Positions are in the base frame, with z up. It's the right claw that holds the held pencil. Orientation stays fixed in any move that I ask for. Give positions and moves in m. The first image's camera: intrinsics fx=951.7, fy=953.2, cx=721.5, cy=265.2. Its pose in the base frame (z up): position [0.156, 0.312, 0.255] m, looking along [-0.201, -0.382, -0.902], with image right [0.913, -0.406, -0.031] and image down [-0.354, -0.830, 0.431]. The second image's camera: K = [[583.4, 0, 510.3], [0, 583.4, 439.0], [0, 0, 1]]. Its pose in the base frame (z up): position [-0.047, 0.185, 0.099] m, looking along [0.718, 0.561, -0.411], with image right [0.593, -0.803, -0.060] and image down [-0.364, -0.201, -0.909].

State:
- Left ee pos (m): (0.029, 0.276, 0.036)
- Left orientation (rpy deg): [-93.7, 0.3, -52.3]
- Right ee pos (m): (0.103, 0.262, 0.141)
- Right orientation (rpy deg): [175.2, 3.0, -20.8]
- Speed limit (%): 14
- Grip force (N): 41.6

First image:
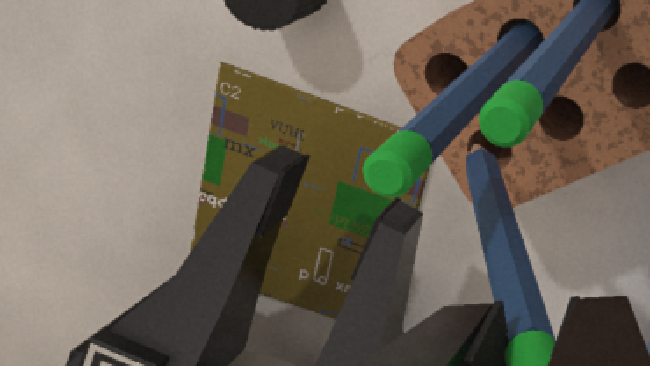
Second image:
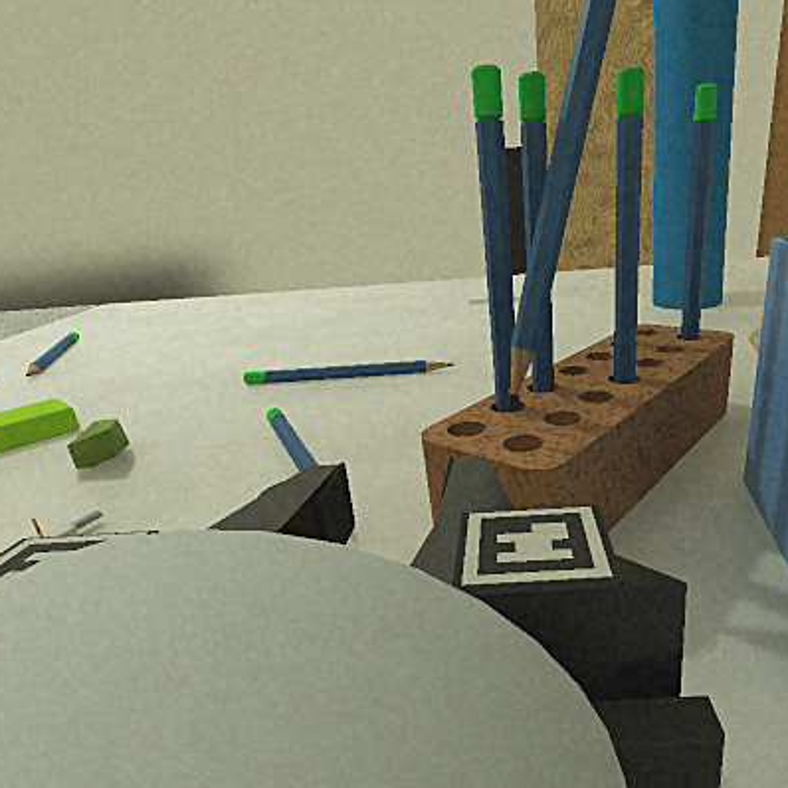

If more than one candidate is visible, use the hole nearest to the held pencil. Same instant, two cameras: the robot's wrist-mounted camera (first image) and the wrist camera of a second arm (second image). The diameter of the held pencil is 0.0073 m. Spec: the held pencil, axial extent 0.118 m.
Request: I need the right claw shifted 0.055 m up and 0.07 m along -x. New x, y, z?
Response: (0.033, 0.262, 0.196)
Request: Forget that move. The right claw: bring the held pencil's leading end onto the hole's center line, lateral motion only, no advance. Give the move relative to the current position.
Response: (-0.001, -0.004, 0.000)
